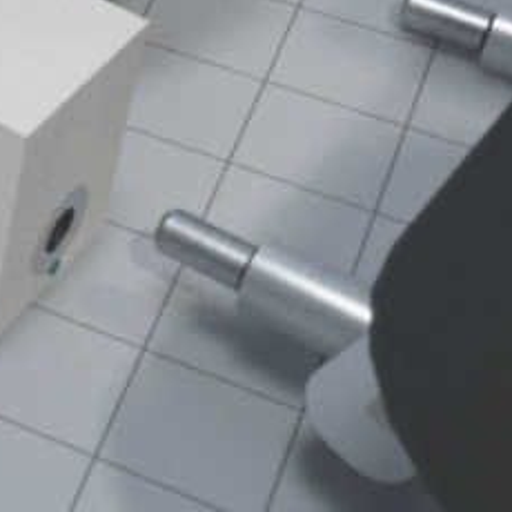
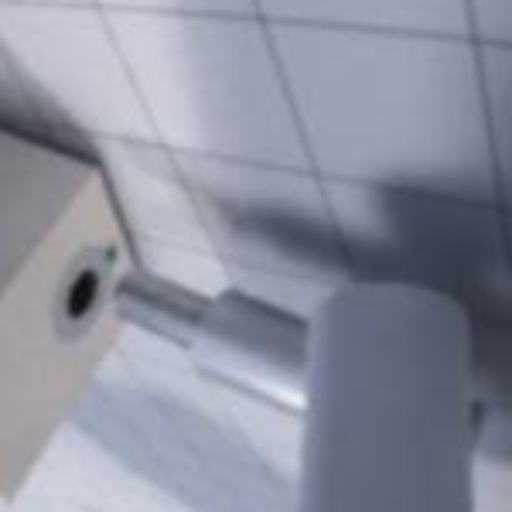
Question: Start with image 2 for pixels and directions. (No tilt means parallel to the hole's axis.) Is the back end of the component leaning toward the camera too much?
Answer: Yes

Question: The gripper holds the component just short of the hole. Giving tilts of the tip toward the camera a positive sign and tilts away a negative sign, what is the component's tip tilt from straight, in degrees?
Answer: -2°

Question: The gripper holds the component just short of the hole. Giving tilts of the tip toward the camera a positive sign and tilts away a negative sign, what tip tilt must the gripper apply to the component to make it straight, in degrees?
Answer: +2°

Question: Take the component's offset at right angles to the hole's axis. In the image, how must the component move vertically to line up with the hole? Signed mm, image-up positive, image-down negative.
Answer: -2.2 mm

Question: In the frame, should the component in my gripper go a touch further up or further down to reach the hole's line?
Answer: down

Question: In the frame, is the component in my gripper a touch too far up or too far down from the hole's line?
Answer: up

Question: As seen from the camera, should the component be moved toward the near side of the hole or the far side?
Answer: far

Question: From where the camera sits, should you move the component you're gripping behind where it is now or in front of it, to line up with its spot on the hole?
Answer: Behind

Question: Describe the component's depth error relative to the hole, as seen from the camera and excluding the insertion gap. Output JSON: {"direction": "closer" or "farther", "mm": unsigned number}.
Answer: {"direction": "closer", "mm": 7.2}
